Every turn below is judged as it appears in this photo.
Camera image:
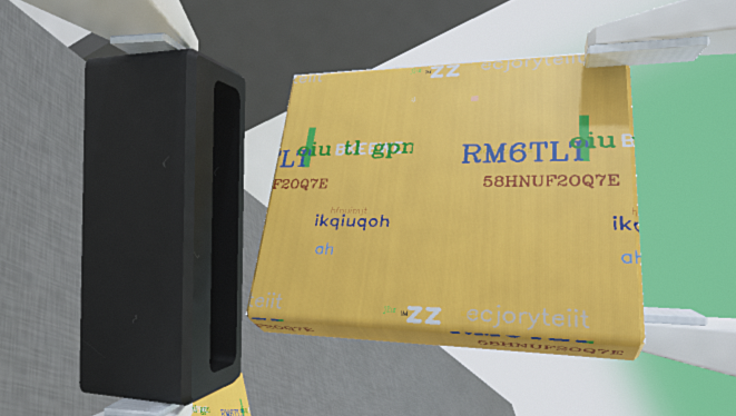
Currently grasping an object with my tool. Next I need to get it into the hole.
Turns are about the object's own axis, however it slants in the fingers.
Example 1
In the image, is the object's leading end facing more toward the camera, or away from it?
away

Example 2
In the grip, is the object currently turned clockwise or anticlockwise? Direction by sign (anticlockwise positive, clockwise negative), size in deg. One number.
-25
